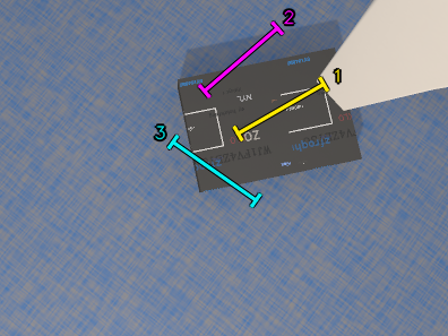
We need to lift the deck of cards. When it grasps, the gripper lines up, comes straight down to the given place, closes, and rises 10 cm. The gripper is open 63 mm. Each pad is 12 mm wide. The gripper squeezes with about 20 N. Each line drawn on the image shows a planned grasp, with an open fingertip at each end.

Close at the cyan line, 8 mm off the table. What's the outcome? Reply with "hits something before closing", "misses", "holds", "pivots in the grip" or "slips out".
slips out
